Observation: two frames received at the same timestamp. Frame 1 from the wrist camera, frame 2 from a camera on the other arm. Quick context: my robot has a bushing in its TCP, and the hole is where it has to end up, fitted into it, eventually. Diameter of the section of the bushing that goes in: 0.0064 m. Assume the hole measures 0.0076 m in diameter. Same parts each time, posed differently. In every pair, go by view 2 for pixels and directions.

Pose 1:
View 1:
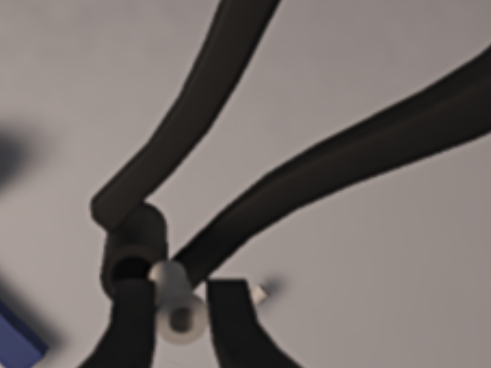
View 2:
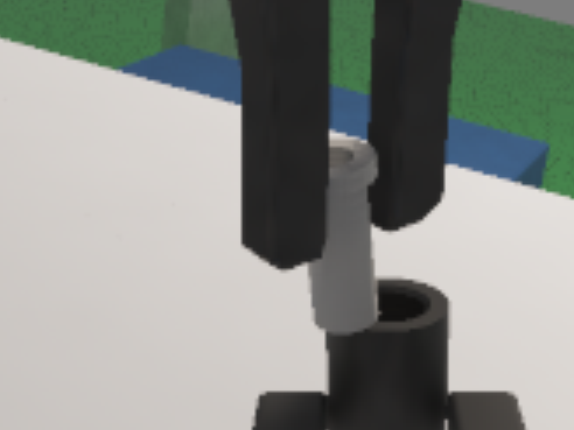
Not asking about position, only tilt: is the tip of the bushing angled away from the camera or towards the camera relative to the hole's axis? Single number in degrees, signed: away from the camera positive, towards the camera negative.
+5

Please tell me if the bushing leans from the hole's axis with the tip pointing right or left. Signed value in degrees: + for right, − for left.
+5

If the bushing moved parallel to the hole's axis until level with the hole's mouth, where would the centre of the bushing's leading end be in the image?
(346, 321)

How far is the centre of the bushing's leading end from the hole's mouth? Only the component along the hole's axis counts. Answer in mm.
0.6 mm

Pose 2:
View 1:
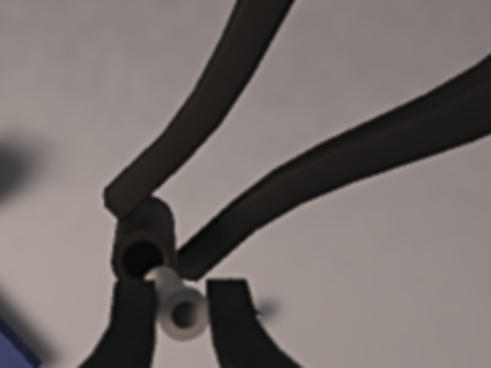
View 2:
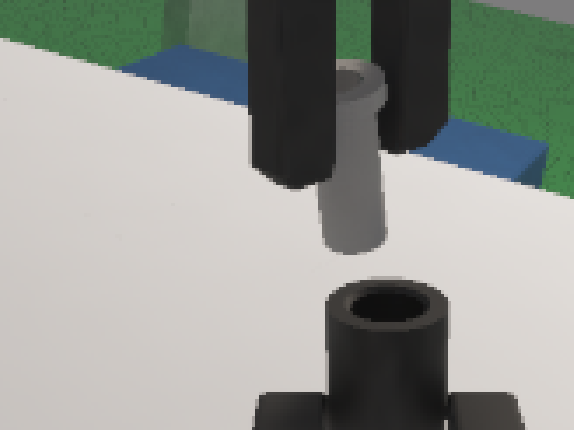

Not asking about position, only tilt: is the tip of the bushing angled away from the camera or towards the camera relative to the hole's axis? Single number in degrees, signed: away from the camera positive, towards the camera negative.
+12

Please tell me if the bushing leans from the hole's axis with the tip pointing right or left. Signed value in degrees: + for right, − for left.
+5

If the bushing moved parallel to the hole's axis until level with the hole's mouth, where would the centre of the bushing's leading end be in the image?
(355, 309)

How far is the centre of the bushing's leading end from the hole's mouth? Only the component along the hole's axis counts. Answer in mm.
7.9 mm

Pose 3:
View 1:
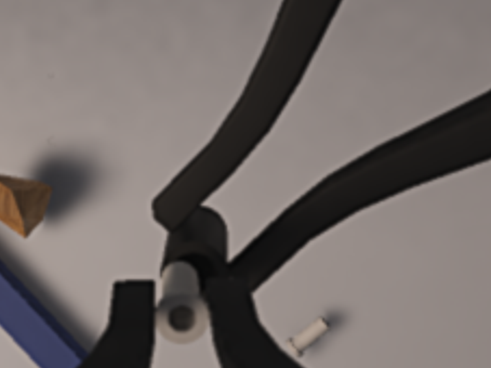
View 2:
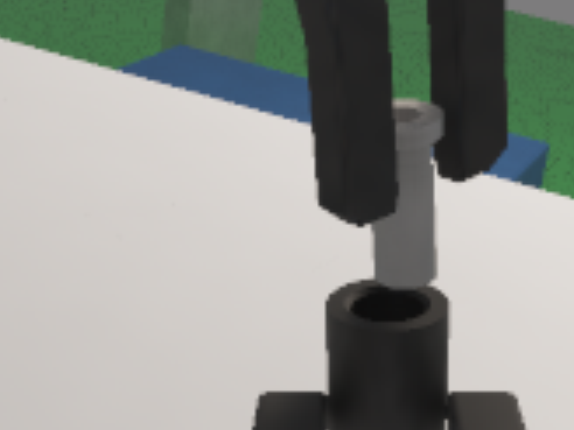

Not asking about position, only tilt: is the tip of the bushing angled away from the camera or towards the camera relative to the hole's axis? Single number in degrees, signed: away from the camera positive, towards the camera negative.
+3

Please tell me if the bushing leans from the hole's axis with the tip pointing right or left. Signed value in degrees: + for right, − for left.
+3

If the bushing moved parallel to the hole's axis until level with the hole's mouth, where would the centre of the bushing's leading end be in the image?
(405, 295)

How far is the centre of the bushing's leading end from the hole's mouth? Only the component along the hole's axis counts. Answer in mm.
2.4 mm

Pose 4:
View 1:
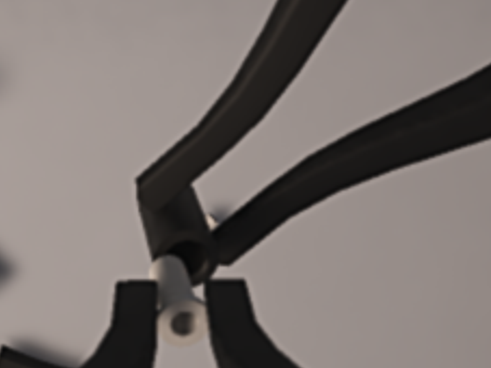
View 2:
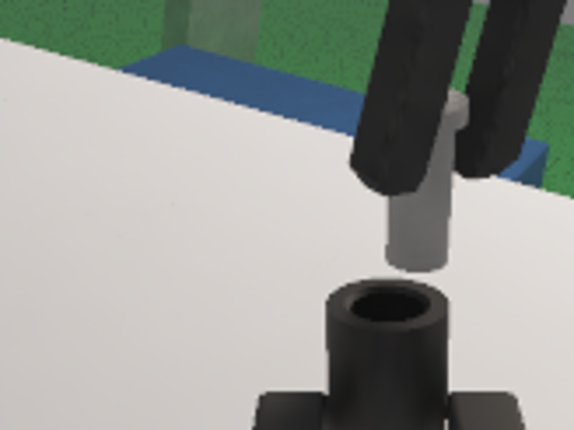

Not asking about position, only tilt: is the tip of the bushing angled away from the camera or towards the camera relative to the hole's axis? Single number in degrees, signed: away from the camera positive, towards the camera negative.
+2

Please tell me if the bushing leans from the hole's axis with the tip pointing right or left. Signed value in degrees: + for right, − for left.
-2

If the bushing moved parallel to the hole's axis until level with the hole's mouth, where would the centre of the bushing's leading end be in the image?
(416, 291)

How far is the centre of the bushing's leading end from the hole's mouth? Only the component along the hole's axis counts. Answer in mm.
3.6 mm

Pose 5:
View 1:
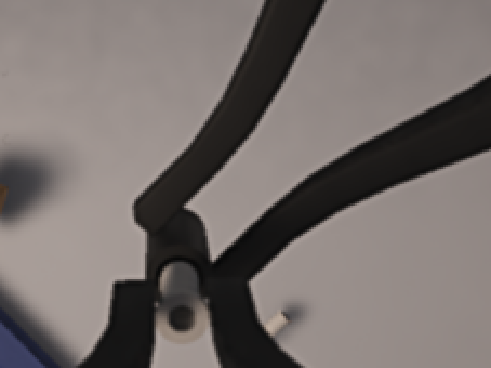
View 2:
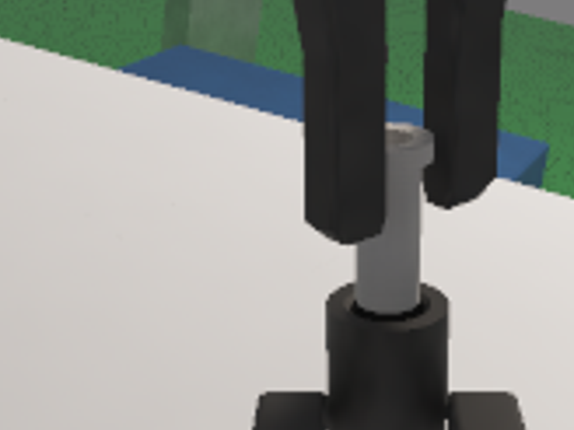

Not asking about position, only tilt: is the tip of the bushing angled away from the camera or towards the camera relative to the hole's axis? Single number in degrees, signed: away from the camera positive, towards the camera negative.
0

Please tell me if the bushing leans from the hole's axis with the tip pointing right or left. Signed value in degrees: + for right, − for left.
0

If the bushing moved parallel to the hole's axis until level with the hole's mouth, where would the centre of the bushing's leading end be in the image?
(387, 303)

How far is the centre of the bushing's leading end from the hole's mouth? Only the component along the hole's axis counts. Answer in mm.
0.4 mm
